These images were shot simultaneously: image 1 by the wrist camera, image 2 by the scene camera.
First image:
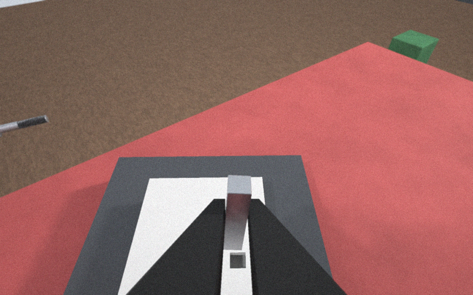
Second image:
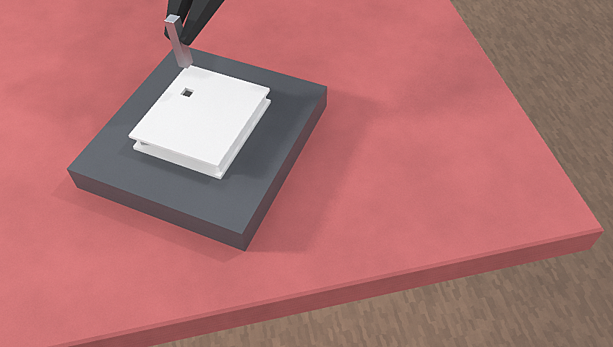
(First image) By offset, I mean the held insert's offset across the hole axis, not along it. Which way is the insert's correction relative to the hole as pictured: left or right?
Right
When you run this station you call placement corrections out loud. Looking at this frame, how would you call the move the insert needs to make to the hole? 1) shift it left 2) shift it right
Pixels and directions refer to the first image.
2
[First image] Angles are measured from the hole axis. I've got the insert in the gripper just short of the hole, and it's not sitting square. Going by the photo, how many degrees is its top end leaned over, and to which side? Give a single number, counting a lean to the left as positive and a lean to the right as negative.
-3.9°
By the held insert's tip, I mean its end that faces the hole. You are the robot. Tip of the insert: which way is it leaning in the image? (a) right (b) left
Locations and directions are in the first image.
b
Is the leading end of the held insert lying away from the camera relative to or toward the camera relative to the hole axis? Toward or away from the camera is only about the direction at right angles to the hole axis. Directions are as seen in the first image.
Toward
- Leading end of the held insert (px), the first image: (232, 241)
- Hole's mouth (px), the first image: (237, 260)
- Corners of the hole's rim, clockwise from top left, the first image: (229, 252), (245, 252), (246, 268), (229, 268)
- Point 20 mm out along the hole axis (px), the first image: (238, 241)
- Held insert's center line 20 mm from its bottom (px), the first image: (235, 216)
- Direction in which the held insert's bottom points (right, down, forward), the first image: [-0.07, 0.72, 0.69]
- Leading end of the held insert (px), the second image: (186, 64)
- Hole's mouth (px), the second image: (187, 92)
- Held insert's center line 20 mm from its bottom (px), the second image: (179, 42)
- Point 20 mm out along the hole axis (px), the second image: (182, 72)
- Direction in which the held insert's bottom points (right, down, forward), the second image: [0.08, 0.64, 0.76]
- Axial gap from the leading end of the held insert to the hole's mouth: 26 mm
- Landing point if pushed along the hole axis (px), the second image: (192, 90)
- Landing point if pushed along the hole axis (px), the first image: (233, 266)
